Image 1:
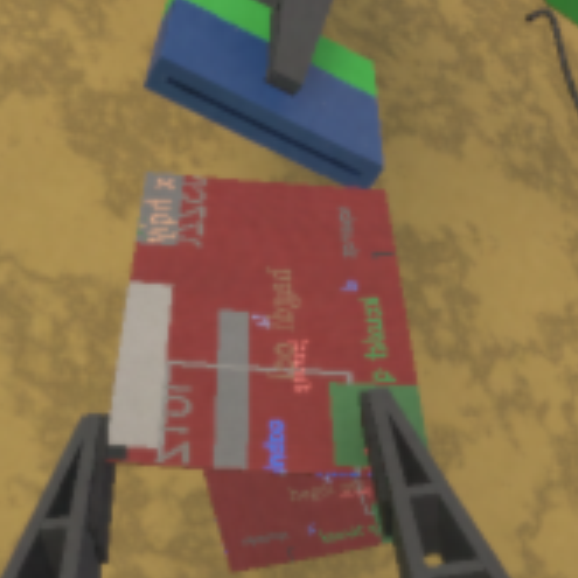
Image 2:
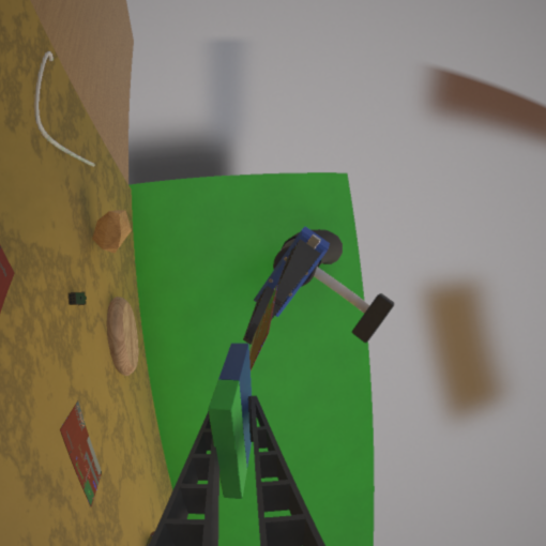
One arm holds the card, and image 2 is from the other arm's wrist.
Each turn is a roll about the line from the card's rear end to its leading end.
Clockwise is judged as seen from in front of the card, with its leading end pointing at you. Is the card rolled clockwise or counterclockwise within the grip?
counterclockwise

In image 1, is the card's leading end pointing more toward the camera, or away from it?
away

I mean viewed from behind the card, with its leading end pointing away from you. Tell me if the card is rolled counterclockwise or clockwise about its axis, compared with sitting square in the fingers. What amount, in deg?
clockwise, 10 deg

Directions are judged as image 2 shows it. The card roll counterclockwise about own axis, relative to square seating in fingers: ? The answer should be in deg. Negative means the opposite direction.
10

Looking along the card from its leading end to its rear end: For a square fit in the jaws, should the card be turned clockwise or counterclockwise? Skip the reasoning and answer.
clockwise
